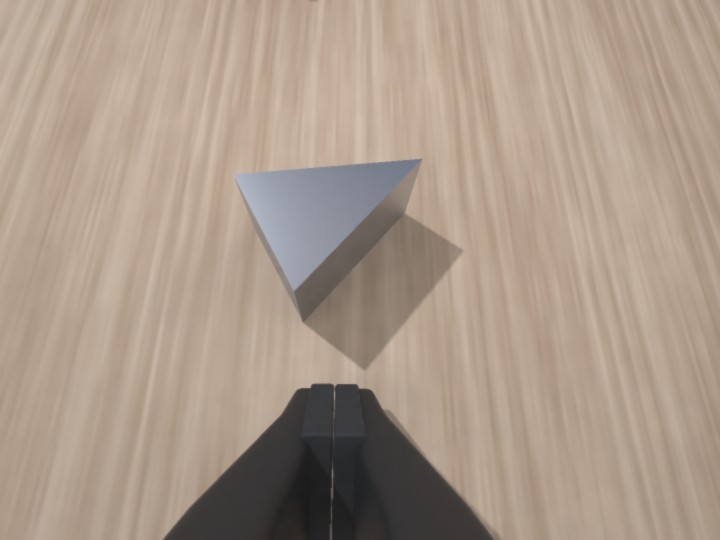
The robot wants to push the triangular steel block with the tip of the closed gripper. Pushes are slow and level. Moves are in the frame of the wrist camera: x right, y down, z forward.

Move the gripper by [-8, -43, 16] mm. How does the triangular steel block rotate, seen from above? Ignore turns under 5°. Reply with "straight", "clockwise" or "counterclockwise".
clockwise

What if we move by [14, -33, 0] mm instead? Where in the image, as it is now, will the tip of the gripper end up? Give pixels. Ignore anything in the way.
[381, 312]

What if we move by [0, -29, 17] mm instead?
[337, 318]

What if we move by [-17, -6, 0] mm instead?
[273, 405]
